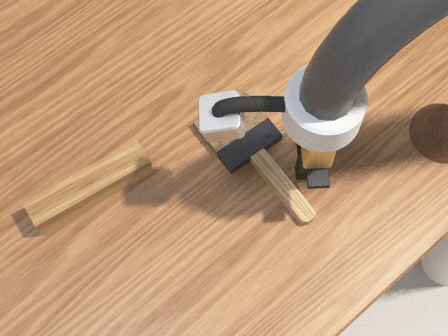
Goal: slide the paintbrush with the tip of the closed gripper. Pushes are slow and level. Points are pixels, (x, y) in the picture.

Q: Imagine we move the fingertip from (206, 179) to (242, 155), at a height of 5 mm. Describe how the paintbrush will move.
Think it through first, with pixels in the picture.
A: In the picture, it goes mostly right.
The center of mass is at (251, 148).
The push's line passes through the center of mass.
Pushing right, through the center of mass, slides it with almost no turn.
Answer: It slides along with almost no turn.
